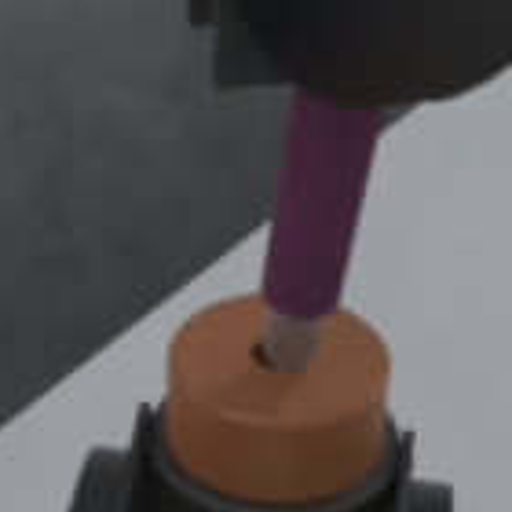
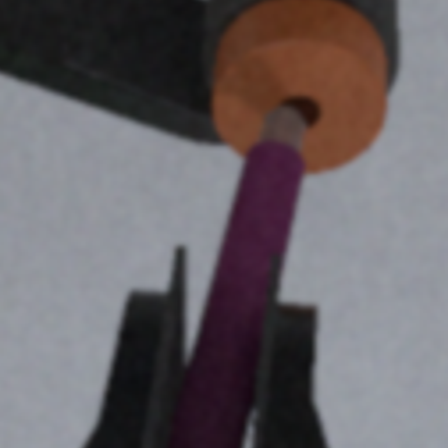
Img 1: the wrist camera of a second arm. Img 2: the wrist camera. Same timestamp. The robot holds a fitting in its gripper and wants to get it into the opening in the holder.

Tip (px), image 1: [287, 357]
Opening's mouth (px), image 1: [279, 352]
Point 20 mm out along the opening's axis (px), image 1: [294, 106]
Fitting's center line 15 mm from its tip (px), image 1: [320, 194]
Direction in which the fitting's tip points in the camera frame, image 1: [-0.10, 0.68, 0.73]
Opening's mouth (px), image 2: [299, 112]
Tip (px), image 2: [286, 117]
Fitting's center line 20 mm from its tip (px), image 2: [248, 270]
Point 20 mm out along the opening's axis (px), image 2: [295, 259]
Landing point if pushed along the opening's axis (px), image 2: [286, 114]
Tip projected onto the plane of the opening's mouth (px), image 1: [287, 361]
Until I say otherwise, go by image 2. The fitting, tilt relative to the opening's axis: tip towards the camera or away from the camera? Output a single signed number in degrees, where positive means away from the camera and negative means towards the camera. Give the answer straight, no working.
-3
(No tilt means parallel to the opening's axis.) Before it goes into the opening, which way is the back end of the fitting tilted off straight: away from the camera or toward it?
The back end is tilted 3° away from the camera.
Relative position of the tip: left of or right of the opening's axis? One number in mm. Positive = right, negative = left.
-1.2
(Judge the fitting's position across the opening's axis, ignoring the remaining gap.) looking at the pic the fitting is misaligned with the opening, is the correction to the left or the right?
to the right
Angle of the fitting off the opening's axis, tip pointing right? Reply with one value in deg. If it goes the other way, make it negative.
8
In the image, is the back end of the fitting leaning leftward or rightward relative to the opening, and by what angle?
Leftward, 8°
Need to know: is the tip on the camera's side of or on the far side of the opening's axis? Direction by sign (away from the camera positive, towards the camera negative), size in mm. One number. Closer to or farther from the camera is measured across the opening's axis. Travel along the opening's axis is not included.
0.2
